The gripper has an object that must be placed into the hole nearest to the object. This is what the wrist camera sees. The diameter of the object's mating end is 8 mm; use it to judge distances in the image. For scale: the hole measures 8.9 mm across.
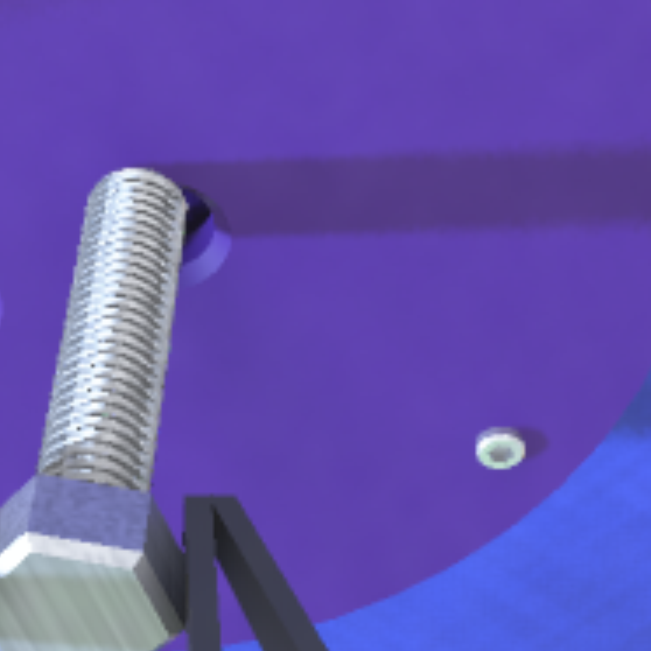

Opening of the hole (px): [158, 237]
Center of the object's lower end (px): [137, 206]
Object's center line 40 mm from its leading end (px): [77, 577]
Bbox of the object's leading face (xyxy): [89, 166, 186, 245]
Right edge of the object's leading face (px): [186, 209]
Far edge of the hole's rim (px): [157, 279]
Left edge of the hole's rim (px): [103, 236]
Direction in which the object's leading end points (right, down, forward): [0.11, -0.63, 0.77]
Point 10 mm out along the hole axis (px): [157, 322]
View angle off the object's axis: 37 degrees
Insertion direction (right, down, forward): [0.03, -0.67, 0.74]

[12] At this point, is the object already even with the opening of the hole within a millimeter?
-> Yes
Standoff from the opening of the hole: 0.5 mm
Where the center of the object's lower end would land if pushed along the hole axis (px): [138, 202]

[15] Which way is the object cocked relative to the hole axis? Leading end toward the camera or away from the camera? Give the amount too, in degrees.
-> Away, 3 degrees

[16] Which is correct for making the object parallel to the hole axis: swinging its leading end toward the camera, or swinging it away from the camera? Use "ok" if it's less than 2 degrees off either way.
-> Toward

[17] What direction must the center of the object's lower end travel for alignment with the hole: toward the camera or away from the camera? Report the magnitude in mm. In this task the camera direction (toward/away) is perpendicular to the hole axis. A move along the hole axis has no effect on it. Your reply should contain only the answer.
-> Away, 3.6 mm

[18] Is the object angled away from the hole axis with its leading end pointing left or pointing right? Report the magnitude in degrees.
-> Right, 5 degrees

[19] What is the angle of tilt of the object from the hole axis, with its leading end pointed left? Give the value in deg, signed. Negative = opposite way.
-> -5
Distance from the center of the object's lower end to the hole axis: 4.0 mm
